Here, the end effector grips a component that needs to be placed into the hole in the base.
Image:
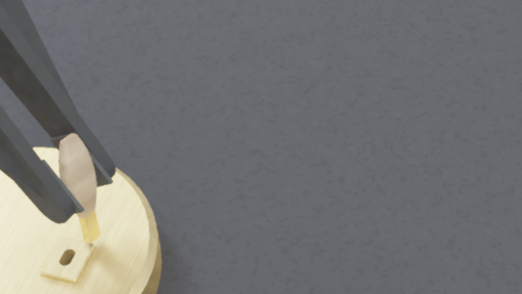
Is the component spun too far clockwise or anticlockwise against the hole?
clockwise
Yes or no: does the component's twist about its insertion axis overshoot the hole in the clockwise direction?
Yes
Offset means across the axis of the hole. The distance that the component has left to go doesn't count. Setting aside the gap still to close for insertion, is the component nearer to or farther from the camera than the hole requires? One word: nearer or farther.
farther
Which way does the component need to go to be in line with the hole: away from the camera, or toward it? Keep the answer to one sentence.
It needs to go toward the camera.
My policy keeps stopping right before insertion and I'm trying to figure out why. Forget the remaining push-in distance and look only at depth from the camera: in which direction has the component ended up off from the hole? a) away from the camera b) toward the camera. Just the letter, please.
a
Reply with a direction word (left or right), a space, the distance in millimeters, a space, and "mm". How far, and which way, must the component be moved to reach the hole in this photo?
left 7.1 mm
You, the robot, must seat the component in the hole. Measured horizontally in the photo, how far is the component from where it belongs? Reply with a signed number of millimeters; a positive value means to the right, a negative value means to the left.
+7.1 mm
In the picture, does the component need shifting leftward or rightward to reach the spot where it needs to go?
It needs shifting leftward.
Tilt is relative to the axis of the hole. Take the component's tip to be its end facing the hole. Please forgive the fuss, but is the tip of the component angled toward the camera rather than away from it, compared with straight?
Yes
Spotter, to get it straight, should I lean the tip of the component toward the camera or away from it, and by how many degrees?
Away from the camera, 15°
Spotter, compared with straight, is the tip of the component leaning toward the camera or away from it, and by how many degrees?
Toward the camera, 15°
